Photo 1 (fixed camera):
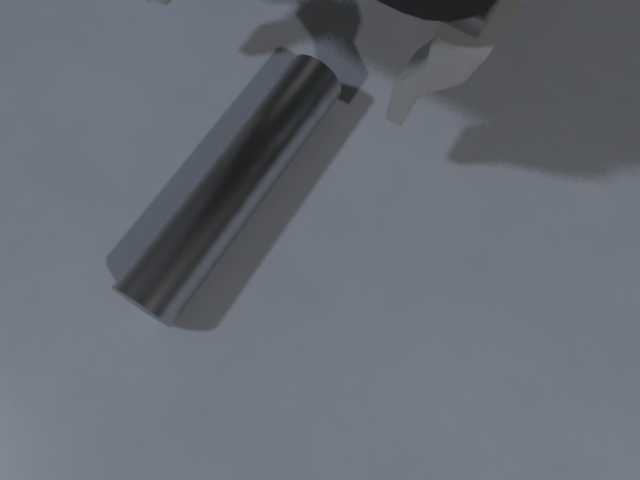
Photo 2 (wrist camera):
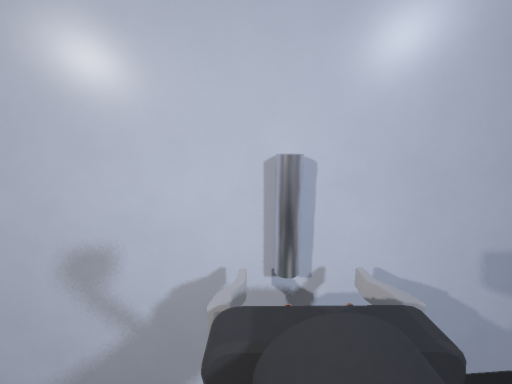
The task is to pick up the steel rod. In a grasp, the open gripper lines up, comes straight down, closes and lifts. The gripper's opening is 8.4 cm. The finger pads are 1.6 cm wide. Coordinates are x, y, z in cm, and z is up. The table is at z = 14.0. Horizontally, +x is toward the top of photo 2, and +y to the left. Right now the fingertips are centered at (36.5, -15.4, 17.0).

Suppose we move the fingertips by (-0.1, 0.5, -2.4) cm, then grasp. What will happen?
It's held firmly, and lifts cleanly.
